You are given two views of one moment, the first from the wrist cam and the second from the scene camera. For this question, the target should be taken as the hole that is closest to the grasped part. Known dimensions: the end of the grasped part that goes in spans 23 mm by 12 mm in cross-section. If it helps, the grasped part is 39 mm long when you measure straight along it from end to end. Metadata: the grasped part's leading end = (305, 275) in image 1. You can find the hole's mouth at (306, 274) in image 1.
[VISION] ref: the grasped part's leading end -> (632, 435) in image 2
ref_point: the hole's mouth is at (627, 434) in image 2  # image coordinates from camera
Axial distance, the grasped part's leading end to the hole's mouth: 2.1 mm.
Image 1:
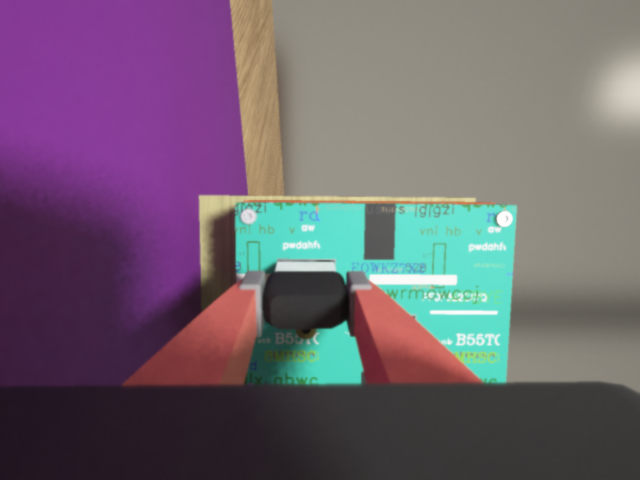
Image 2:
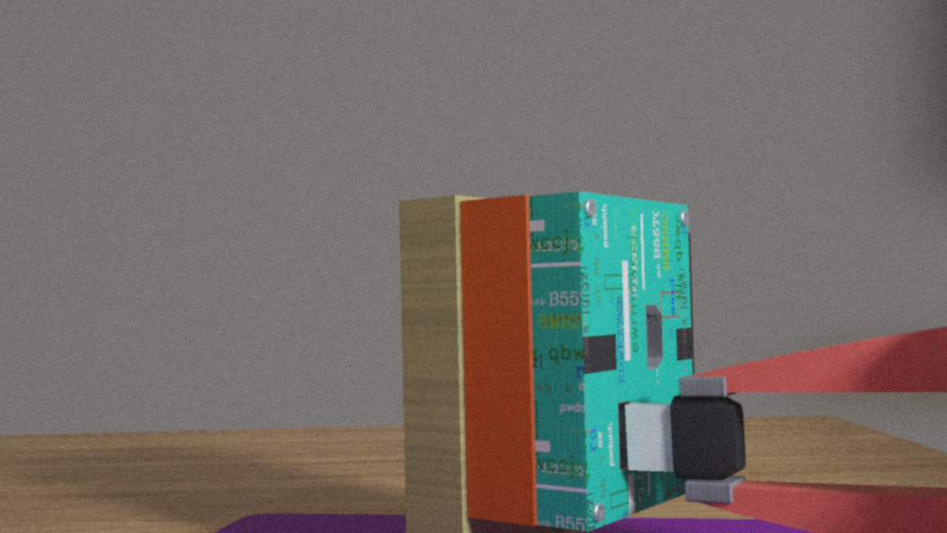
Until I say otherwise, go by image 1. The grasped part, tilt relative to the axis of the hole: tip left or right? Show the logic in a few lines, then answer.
Tip at (305, 275)
30 mm back along its center line: (305, 302)
If it were straight, that would be at (303, 293)
The difference has a component of 2.5 px right
At about 2.94 px/mm, that's 2.5 / 2.94 = 0.9 mm
Its back end leans asin(0.9 / 30) = 2° that way, so its tip points left
Answer: left
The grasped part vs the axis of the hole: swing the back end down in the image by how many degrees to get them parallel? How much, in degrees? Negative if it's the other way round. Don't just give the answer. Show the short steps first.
Tip at (305, 275)
30 mm back along its center line: (305, 302)
If it were straight, that would be at (303, 293)
The difference has a component of 9.3 px down in the image
At about 2.88 px/mm, that's 9.3 / 2.88 = 3.2 mm
Its back end leans asin(3.2 / 30) = 6° that way, so its tip points up in the image
Answer: -6
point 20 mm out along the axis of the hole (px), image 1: (304, 285)
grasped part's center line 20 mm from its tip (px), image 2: (686, 436)
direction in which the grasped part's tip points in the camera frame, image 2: [-0.86, 0.06, 0.51]
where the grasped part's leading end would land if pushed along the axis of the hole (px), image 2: (627, 434)
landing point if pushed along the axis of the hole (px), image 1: (305, 274)
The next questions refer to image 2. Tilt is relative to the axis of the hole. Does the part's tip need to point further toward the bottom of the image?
No
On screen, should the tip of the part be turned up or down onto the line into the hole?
up
